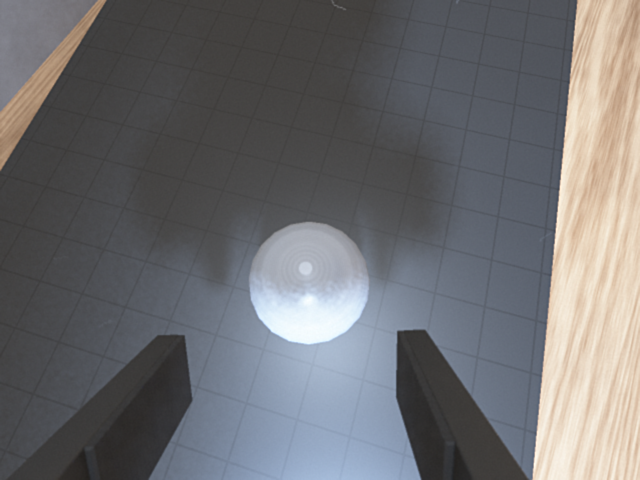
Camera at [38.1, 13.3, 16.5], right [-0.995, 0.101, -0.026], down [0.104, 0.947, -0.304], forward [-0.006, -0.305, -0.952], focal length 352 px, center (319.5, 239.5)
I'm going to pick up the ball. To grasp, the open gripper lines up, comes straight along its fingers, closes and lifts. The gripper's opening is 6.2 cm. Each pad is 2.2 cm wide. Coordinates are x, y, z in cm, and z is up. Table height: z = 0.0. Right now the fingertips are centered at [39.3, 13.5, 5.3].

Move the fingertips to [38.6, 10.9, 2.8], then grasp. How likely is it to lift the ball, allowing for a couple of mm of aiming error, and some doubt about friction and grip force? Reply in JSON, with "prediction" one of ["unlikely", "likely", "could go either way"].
{"prediction": "likely"}

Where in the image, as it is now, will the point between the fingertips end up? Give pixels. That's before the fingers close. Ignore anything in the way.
[310, 289]

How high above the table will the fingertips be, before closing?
2.8 cm
